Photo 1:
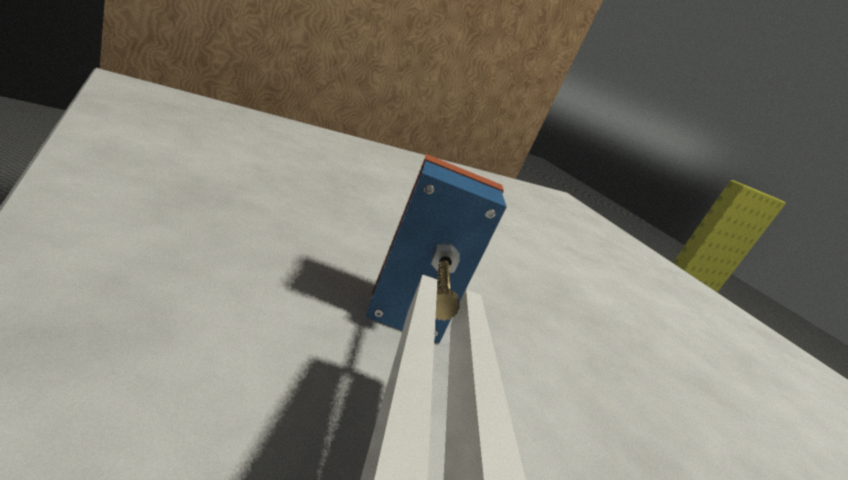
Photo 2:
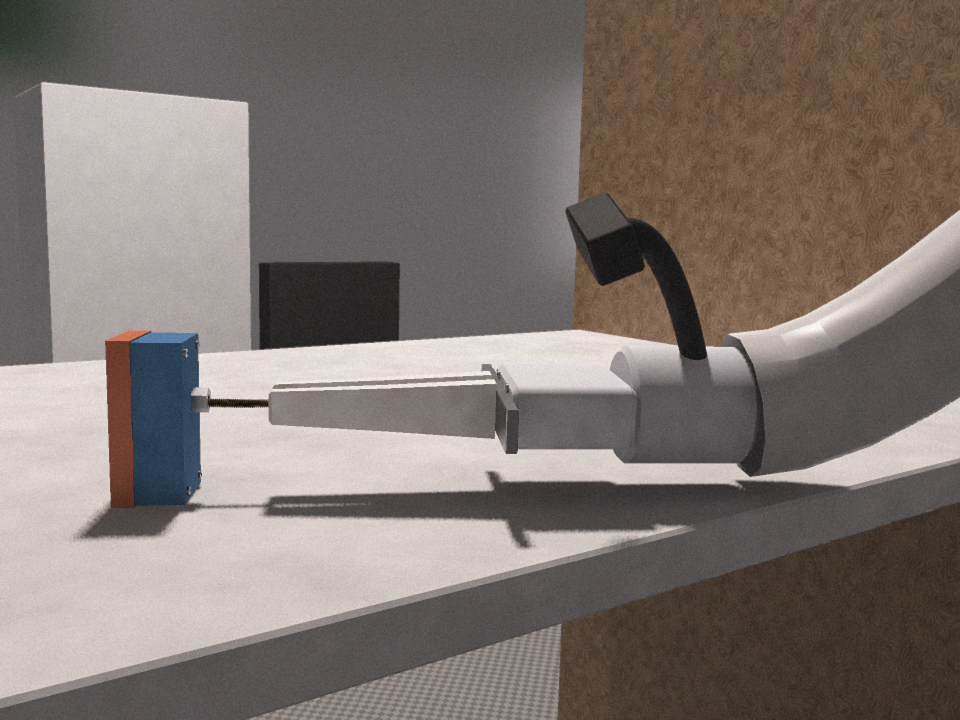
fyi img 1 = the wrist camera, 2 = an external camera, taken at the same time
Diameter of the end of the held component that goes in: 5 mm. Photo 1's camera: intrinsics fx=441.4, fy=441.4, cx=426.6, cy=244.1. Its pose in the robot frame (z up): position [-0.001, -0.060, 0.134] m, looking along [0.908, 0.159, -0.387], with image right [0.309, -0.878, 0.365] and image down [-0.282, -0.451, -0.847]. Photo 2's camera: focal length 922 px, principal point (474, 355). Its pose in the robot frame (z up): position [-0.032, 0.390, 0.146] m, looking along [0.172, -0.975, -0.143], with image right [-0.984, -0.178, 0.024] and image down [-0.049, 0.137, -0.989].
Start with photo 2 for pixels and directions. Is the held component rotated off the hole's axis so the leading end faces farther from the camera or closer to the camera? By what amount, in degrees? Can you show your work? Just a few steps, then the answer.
If it were straight, the held component would be seen about 80° from end-on
It's seen about 81° from end-on
Its back end leans 81 - 80 = 1° farther from the camera, so its leading end points closer to the camera
Answer: 1° closer
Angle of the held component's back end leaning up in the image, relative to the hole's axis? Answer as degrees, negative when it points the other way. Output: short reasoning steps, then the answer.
Leading end at (209, 402)
20 mm back along its center line: (249, 403)
If it were straight, that would be at (249, 403)
The difference has a component of 0.2 px down in the image
At about 1.96 px/mm, that's 0.2 / 1.96 = 0.1 mm
Its back end leans asin(0.1 / 20) = 0° that way
Answer: 0
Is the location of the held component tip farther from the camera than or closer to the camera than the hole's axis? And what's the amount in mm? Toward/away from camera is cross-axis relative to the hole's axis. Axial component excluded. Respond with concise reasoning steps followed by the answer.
Photo 2: leading end at (209, 402), hole at (208, 399)
Photo 1: leading end at (443, 265), hole at (445, 262)
Let g be the gap along the axis, d the offset away from photo 2's camera, and s the offset downward in photo 2
s ≈ 1.5 mm
In photo 2 it looks 0.3 mm out along the axis: 0.98 g + 0.18 d = 0.3
In photo 1 it looks -0.6 mm across the axis (right is positive): 0.86 d - 0.52 s = -0.6
Solving: g = 0.3 mm, d = 0.2 mm
Answer: 0.2 mm farther
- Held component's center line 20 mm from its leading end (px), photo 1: (443, 287)
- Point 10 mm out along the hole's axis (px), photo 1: (444, 272)
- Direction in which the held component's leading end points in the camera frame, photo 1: [0.04, -0.41, 0.91]
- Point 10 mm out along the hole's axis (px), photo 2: (228, 400)
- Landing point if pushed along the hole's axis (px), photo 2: (208, 402)
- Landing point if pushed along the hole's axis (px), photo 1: (443, 264)
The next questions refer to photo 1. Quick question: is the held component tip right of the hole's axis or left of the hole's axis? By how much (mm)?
0.6 mm left
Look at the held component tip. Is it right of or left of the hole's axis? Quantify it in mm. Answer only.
0.6 mm left
